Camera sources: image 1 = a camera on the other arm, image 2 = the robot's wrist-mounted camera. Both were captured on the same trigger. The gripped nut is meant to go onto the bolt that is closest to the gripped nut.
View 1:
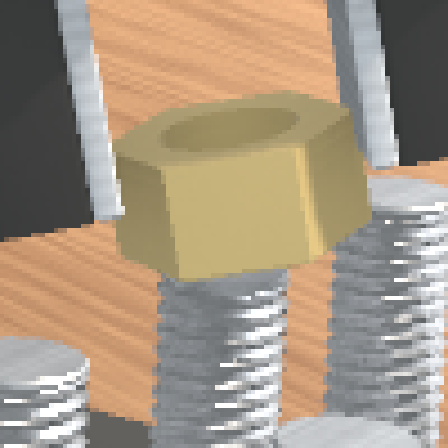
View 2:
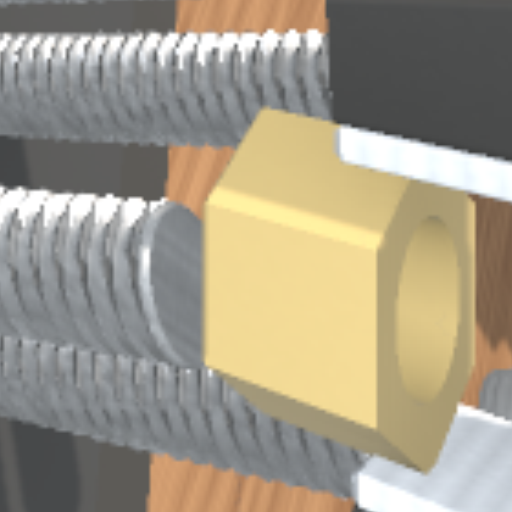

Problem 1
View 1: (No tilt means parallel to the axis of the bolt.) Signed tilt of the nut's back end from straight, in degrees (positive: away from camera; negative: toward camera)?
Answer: -2°

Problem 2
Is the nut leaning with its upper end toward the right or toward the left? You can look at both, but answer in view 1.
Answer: Its upper end is leaning toward the left.

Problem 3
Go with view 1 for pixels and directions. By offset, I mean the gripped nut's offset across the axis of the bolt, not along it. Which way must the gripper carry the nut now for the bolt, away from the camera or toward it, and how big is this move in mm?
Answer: Away from the camera, 4 mm.

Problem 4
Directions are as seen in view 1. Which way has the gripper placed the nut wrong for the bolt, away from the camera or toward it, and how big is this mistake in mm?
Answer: Toward the camera, 4 mm.
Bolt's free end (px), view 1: [224, 267]
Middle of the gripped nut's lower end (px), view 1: [246, 240]
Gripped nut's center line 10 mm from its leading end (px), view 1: [228, 130]
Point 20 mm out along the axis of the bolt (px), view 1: [236, 46]
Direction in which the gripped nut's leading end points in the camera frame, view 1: [0.18, 0.94, 0.28]
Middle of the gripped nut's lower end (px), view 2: [259, 257]
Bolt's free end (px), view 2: [189, 284]
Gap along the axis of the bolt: 4 mm
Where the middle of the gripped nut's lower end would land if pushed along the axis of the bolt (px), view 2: [207, 251]
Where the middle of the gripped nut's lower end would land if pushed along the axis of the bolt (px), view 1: [244, 280]

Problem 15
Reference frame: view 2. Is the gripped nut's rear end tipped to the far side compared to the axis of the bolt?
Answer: Yes

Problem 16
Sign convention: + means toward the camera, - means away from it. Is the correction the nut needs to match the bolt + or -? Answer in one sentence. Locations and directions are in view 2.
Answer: The correction is +.

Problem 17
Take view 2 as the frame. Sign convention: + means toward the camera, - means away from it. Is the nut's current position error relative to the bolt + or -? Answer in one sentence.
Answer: The error is -.
